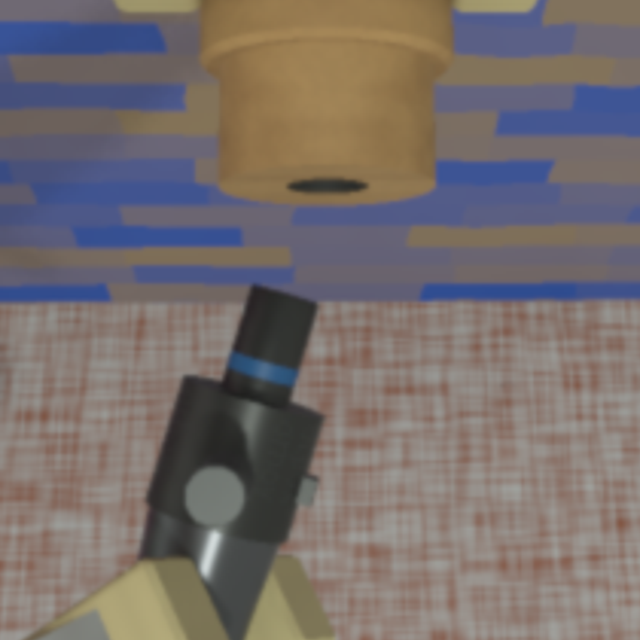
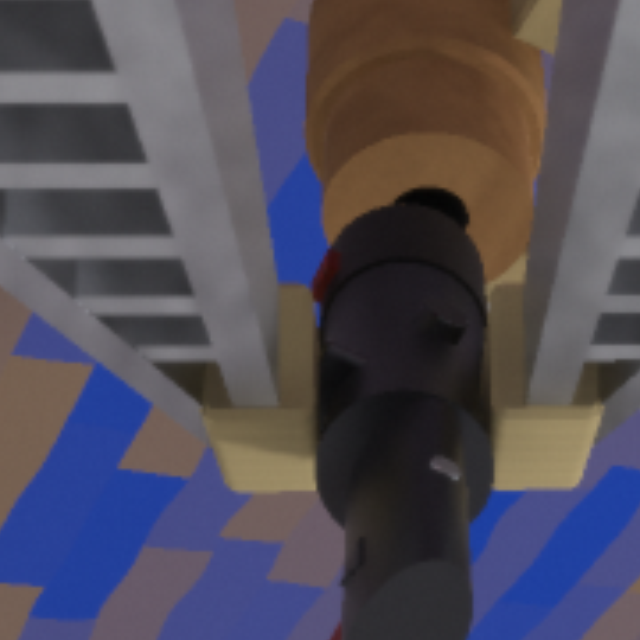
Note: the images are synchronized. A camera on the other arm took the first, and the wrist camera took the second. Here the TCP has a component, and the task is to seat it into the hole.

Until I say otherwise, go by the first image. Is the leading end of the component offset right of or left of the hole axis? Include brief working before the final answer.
Tip at [285, 293], hole at [327, 186]
Gap along the axis ≈ 7.4 mm
Pushed straight in, it lands at [286, 195]
Its miss has a component of 41.5 px left
Scale that way ≈ 13.42 px/mm
Offset = 41.5 / 13.42 = 3.1 mm
Final answer: left
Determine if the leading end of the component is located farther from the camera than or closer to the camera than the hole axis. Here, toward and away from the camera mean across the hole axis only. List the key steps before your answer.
The first image: tip at [285, 293], hole at [327, 186]
The second image: tip at [403, 237], hole at [428, 218]
Let g be the gap along the axis, d the offset away from the first image's camera, and s the offset to the right in the first image
s ≈ -3.1 mm
In the first image it looks 8.0 mm out along the axis: 0.98 g + 0.19 d = 8.0
In the second image it looks -1.8 mm across the axis (right is positive): -0.88 d - 0.47 s = -1.8
Solving: g = 7.4 mm, d = 3.7 mm
Final answer: farther
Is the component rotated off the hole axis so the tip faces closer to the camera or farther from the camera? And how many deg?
9° closer
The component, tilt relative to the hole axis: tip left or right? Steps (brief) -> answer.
Tip at [285, 293]
20 mm back along its center line: [206, 554]
If it were straight, that would be at [285, 568]
The difference has a component of 80.6 px left
At about 13.76 px/mm, that's 80.6 / 13.76 = 5.9 mm
Its back end leans asin(5.9 / 20) = 17° that way, so its tip points right
Final answer: right
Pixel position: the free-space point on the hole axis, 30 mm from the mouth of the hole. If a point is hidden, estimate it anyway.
[328, 606]
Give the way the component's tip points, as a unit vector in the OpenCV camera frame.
[0.29, -0.95, 0.09]
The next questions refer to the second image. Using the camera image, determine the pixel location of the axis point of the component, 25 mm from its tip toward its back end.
[404, 387]
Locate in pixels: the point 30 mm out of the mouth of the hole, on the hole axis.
[434, 512]
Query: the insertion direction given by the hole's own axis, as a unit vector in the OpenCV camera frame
[-0.05, -0.77, 0.64]
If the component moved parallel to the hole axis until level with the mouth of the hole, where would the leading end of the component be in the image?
[403, 171]
